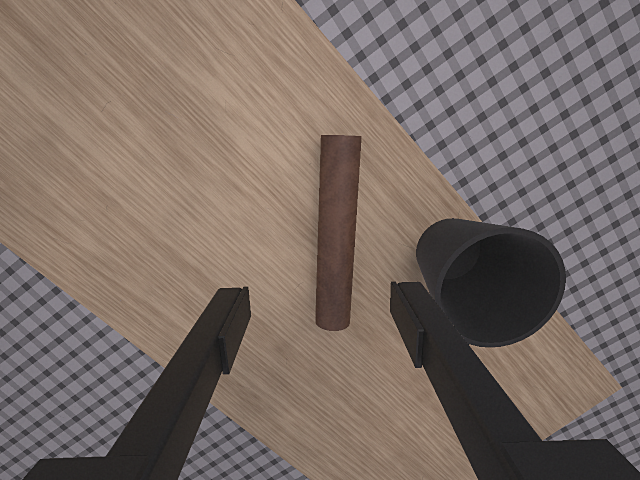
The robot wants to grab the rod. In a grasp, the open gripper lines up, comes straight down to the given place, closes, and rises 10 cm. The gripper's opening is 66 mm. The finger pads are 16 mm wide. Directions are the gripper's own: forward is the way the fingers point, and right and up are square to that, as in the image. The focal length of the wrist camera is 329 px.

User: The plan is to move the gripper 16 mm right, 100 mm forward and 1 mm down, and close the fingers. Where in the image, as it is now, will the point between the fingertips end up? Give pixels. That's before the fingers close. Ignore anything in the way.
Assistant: (339, 240)

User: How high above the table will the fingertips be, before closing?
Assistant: 26 mm

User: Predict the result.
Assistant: It slips out of the fingers as they lift.

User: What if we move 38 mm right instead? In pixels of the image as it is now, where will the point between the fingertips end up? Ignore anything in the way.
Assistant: (400, 296)

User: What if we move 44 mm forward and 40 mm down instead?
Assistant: (320, 325)
